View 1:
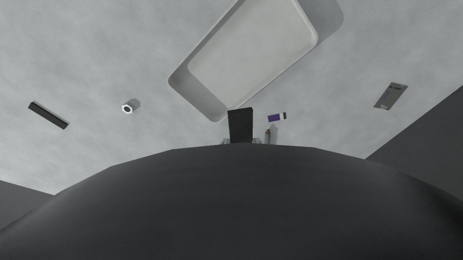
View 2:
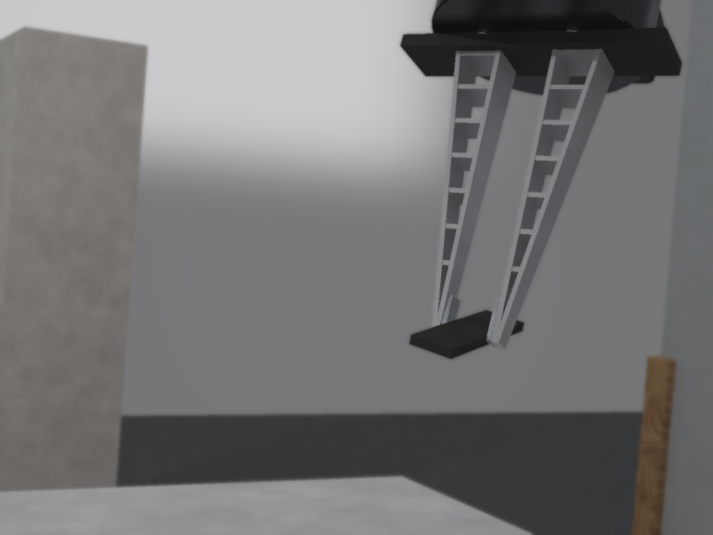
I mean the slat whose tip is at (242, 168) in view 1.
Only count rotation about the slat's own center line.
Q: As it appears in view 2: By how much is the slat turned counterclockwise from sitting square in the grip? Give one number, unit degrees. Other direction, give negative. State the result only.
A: -12
